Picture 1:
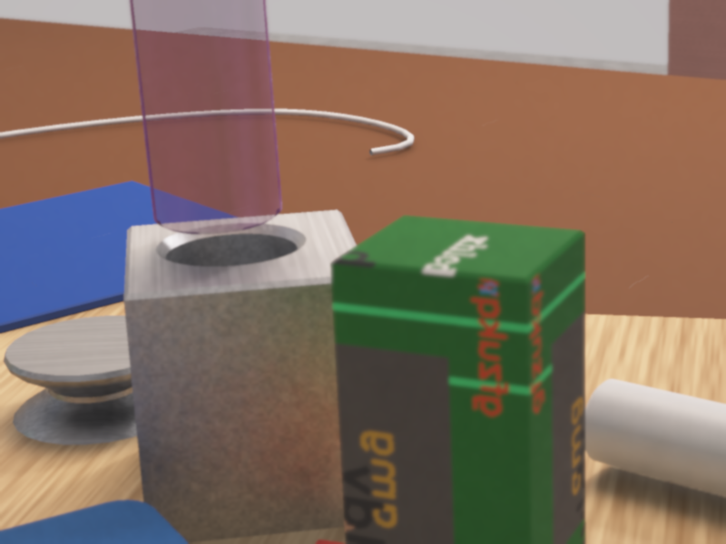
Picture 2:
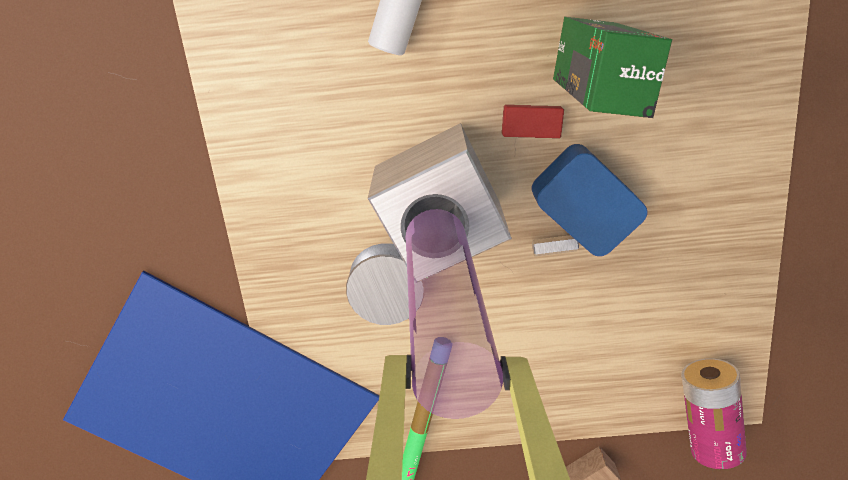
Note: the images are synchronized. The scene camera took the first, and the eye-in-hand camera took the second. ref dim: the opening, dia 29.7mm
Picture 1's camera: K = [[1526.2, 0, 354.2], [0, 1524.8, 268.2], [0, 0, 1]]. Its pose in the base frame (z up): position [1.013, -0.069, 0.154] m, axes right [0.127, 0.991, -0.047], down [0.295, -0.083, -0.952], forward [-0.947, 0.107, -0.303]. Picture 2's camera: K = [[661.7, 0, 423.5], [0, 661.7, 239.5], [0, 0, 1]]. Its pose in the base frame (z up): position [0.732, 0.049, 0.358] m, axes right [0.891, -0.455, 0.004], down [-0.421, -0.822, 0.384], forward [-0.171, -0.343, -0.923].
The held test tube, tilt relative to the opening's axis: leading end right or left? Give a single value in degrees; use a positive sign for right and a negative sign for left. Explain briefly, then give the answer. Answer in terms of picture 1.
Leading end at (218, 216)
30 mm back along its center line: (205, 84)
If it were straight, that would be at (208, 83)
The difference has a component of 2.5 px left
At about 4.62 px/mm, that's 2.5 / 4.62 = 0.5 mm
Its tail end leans asin(0.5 / 30) = 1° that way, so its leading end points right
Final answer: 1
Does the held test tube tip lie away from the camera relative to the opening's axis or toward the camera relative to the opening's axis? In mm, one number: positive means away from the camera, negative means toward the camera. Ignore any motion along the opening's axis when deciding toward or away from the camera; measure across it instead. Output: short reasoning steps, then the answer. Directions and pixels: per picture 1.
Picture 1: leading end at (218, 216), opening at (231, 243)
Picture 2: leading end at (435, 236), opening at (434, 226)
Let g be the gap along the axis, d the offset away from picture 1's camera, and s the offset to the right in picture 1
s ≈ -2.4 mm
In picture 1 it looks 6.4 mm out along the axis: 0.96 g + 0.28 d = 6.4
In picture 2 it looks 0.0 mm across the axis (right is positive): -0.92 d - 0.38 s = 0.0
Solving: g = 6.4 mm, d = 1.0 mm
Final answer: 1.0
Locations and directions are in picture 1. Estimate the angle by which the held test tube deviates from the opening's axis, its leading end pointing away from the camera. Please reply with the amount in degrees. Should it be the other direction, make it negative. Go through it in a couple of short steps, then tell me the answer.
Leading end at (218, 216)
30 mm back along its center line: (205, 84)
If it were straight, that would be at (208, 83)
The difference has a component of 0.8 px toward the camera
At about 0.84 px/mm, that's 0.8 / 0.84 = 1.0 mm
Its tail end leans asin(1.0 / 30) = 2° that way, so its leading end points away from the camera
Final answer: 2
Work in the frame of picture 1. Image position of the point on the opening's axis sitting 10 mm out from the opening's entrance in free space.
(228, 200)
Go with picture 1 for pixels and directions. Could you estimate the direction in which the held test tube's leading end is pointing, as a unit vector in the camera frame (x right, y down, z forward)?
[0.06, 0.94, 0.34]
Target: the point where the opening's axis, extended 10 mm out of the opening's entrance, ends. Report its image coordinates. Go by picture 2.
(435, 234)
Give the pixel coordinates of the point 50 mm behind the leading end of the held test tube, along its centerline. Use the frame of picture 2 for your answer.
(442, 282)
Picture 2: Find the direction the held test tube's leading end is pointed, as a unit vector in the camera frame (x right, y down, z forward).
[-0.04, -0.38, 0.92]
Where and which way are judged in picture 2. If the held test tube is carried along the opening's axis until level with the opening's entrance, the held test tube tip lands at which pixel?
(435, 231)
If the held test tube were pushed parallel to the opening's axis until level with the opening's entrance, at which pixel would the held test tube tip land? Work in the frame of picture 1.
(220, 243)
